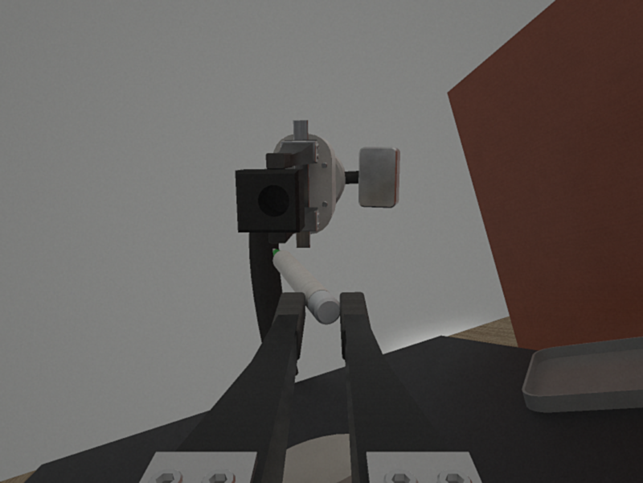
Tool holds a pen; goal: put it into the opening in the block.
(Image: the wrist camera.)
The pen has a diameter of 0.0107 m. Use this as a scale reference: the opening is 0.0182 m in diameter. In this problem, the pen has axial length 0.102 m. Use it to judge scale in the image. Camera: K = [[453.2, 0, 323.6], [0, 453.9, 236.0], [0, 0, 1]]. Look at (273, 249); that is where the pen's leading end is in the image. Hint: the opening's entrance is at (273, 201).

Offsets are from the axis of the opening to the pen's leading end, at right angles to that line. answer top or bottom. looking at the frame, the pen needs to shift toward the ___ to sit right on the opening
top
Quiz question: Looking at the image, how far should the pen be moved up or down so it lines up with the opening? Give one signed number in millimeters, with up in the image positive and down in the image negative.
+28.0 mm
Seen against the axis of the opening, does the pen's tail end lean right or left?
Right
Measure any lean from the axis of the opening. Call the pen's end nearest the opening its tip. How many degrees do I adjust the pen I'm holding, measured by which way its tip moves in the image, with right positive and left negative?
22°
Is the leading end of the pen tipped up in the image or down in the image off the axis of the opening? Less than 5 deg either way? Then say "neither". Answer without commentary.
neither
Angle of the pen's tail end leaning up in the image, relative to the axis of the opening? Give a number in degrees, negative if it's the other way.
-2
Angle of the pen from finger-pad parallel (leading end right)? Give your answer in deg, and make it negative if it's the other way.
-18
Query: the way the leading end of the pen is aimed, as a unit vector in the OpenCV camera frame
[-0.30, -0.20, 0.93]
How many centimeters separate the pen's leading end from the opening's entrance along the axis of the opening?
Unclear when looking along the axis: probably 0.00 to 1.50 cm. A look from the side would settle it.
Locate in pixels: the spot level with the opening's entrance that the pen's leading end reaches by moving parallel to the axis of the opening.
(273, 249)
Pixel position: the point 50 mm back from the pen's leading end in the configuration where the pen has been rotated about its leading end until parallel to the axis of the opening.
(253, 271)
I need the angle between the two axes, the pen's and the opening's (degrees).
22 deg
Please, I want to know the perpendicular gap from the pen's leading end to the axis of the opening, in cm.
2.80 cm
